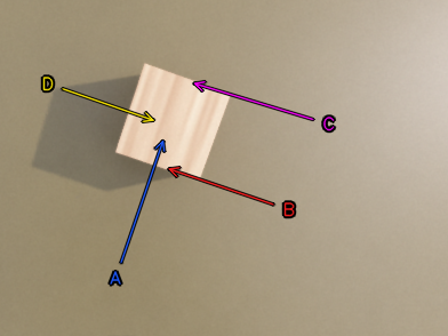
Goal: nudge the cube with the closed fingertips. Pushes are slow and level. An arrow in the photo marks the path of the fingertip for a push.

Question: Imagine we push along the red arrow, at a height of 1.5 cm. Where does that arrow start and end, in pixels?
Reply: From (273, 204) to (169, 169)

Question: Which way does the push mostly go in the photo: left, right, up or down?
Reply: left

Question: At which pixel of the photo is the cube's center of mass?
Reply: (168, 124)

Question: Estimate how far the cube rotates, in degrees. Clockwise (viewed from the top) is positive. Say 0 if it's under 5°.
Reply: 40
